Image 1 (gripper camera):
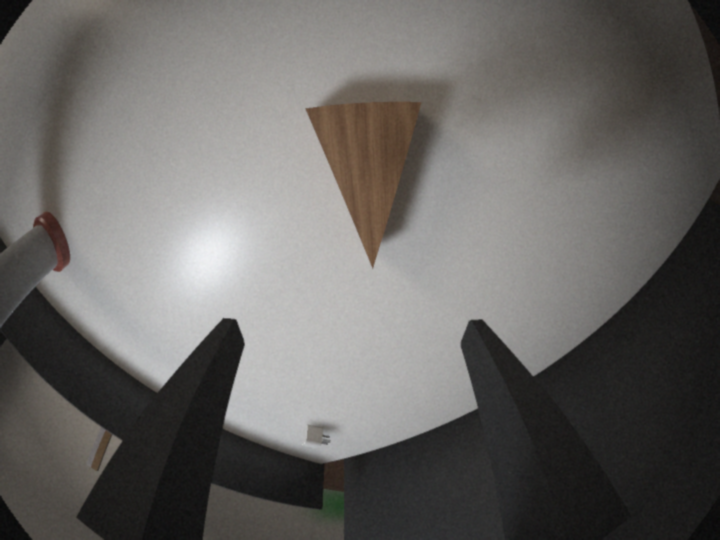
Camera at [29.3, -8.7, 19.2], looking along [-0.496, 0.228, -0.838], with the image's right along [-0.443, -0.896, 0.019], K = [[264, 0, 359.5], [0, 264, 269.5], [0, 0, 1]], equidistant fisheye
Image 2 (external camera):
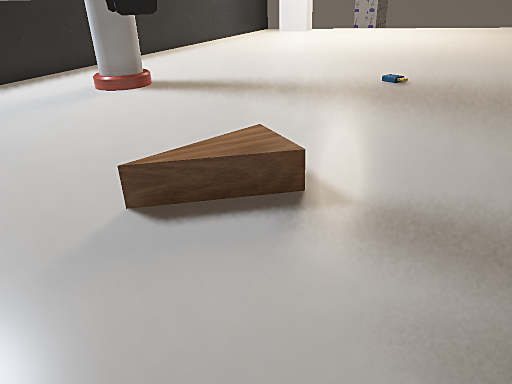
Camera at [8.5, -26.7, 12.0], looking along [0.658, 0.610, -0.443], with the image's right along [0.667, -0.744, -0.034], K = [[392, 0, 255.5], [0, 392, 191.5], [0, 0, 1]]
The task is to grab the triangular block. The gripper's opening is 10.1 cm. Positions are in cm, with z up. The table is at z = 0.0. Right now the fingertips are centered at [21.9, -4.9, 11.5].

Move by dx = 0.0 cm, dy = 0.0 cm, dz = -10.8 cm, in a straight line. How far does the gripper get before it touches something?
All the way

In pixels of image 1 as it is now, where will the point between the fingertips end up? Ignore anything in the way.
[353, 228]
